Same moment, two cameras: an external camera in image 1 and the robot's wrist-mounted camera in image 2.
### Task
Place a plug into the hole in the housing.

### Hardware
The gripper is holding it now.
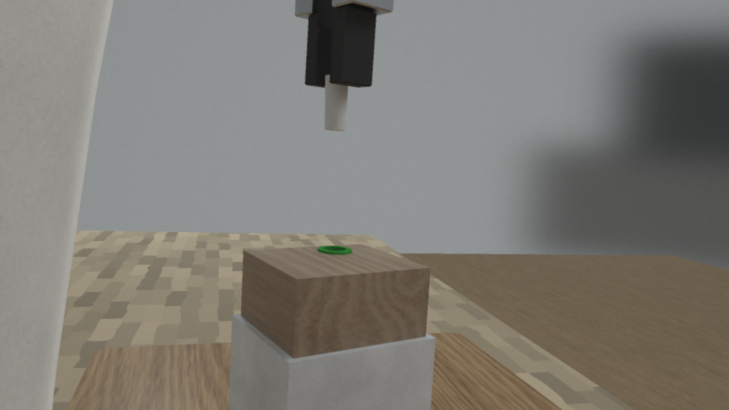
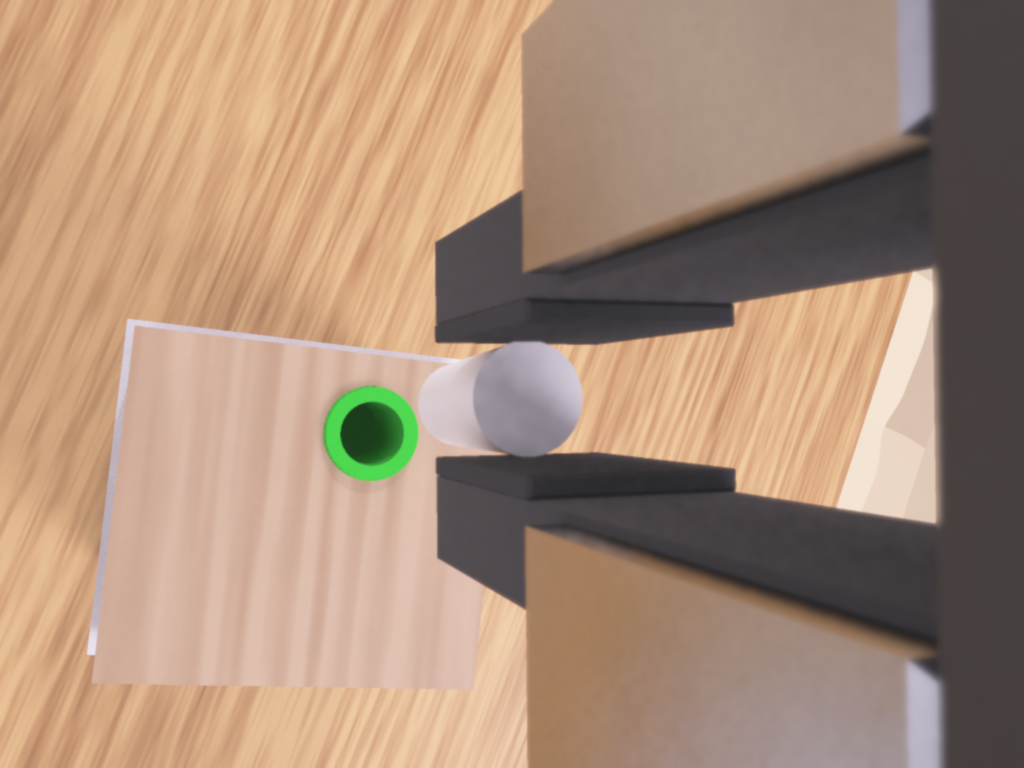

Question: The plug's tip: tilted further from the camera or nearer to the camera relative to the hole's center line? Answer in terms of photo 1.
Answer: nearer

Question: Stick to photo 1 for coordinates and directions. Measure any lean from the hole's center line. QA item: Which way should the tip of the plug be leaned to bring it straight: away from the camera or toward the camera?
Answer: The tip should be leaned 2° away from the camera.

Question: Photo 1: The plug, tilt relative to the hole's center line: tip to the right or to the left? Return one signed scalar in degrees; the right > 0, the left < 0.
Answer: 1

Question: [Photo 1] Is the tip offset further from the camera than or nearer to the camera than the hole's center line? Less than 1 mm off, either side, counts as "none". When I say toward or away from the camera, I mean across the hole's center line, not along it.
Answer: further

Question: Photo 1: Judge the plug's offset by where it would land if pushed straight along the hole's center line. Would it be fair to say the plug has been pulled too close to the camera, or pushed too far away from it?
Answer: pushed

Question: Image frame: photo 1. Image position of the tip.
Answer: x=334, y=130

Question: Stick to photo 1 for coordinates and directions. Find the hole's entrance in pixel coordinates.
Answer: x=334, y=248

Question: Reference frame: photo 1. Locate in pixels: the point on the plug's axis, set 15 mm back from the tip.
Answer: x=335, y=106

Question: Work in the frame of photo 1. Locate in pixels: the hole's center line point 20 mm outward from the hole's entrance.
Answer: x=336, y=217

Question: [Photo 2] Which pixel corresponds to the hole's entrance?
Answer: x=372, y=433

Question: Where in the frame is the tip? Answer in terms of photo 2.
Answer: x=458, y=404

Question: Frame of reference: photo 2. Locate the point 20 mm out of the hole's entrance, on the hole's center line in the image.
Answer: x=389, y=436

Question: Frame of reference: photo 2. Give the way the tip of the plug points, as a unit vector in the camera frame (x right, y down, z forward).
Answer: [-0.32, 0.04, 0.95]

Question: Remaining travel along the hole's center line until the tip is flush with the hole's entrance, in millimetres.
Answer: 75.8 mm

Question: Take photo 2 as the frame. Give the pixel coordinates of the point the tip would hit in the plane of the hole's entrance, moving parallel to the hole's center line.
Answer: x=373, y=402

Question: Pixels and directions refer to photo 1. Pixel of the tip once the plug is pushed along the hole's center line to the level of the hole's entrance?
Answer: x=328, y=246
